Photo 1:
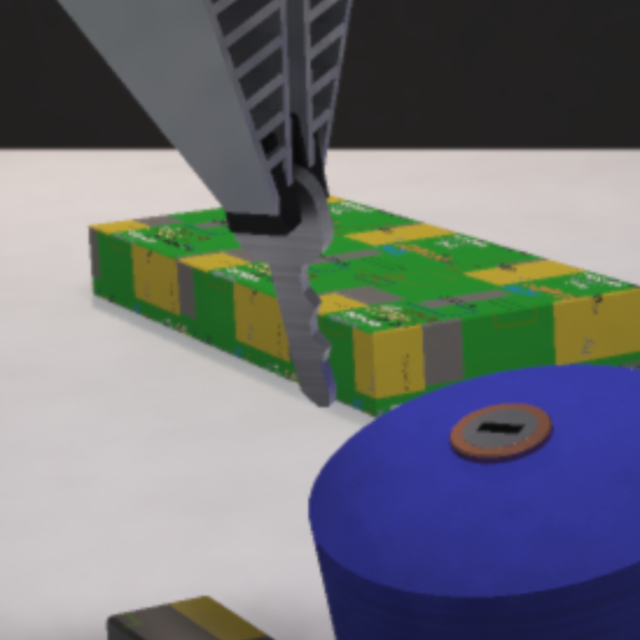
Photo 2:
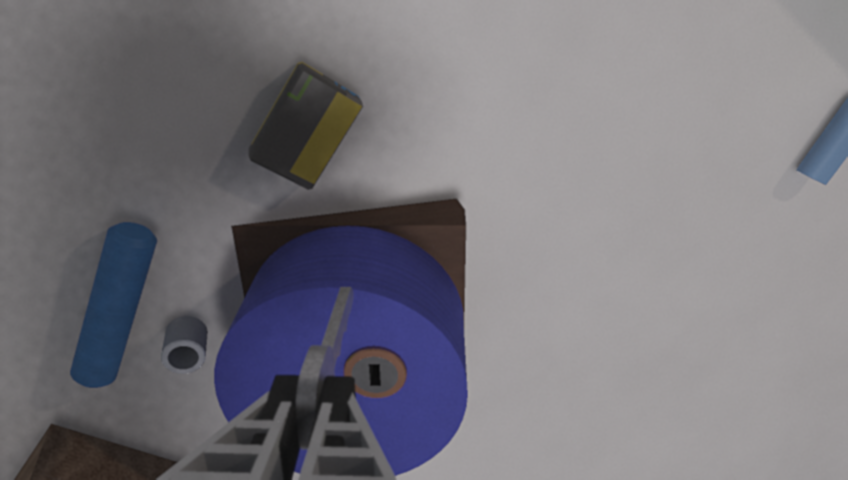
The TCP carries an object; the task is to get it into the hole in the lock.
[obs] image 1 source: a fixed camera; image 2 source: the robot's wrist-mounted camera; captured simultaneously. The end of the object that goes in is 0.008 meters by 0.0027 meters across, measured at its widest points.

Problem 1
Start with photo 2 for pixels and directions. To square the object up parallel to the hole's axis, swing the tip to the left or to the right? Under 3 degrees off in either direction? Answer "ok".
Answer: ok
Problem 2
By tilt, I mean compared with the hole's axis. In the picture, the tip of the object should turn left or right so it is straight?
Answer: left
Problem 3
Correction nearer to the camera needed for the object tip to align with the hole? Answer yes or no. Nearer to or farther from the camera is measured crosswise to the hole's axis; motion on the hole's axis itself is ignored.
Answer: No
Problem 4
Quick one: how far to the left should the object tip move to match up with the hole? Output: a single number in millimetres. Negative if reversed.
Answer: -11
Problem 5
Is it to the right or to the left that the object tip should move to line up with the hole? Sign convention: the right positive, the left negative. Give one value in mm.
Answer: 11
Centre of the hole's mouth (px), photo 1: [500, 428]
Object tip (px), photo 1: [326, 403]
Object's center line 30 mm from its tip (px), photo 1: [290, 262]
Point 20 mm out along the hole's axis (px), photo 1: [483, 332]
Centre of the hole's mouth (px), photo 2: [374, 374]
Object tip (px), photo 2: [348, 293]
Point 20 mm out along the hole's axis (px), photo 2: [367, 424]
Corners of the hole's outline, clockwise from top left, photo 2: [368, 363], [379, 363], [381, 386], [370, 385]
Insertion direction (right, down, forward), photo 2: [0.02, -0.47, 0.88]
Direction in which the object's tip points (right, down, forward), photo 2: [0.05, -0.46, 0.89]
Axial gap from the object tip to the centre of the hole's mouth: 6 mm
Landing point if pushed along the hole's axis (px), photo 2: [350, 282]
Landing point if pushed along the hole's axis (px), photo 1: [332, 428]
